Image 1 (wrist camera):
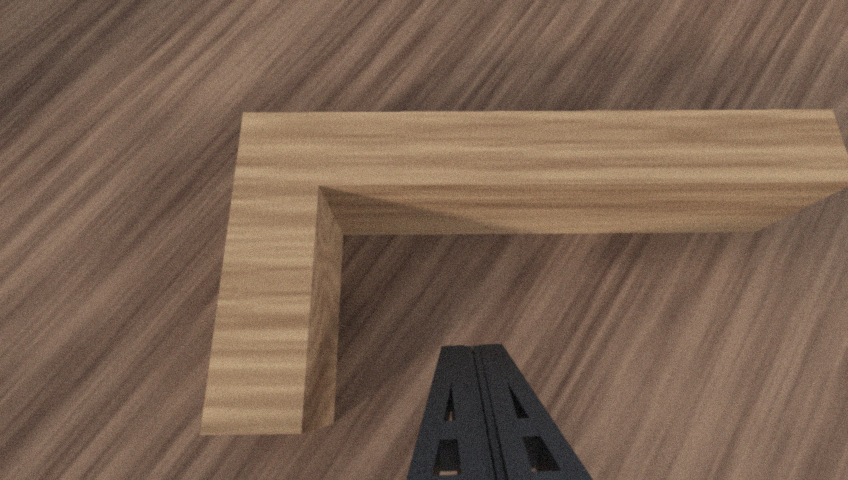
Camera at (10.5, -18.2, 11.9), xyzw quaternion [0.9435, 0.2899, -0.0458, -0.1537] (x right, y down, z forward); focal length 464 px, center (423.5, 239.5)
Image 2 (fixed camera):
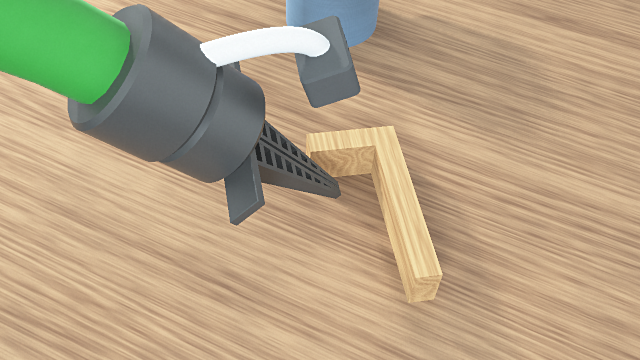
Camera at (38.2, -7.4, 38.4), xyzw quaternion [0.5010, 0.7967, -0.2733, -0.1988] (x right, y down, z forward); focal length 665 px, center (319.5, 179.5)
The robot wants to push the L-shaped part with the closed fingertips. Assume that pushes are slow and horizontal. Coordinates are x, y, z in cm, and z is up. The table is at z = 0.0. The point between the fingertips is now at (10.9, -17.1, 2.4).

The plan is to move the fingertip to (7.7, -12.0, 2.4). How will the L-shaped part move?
It slides along with almost no turn.

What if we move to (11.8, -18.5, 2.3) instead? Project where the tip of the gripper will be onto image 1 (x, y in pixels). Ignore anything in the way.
(472, 445)
